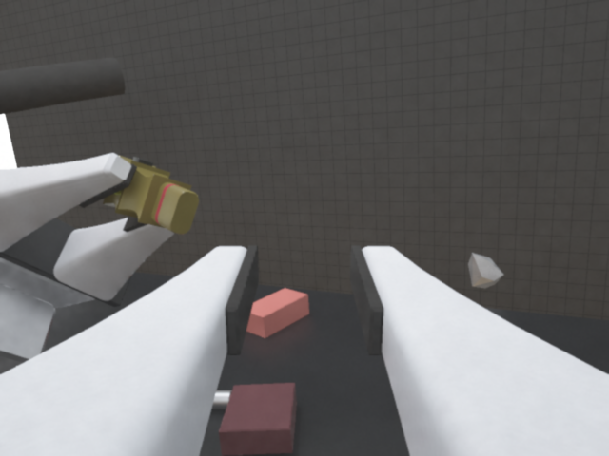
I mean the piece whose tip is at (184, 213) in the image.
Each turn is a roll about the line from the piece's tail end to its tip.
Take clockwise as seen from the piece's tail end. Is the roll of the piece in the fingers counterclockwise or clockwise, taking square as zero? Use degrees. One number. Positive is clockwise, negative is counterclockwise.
17.4
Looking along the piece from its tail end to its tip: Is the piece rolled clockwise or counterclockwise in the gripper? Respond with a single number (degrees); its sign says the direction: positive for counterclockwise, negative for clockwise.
-17.4
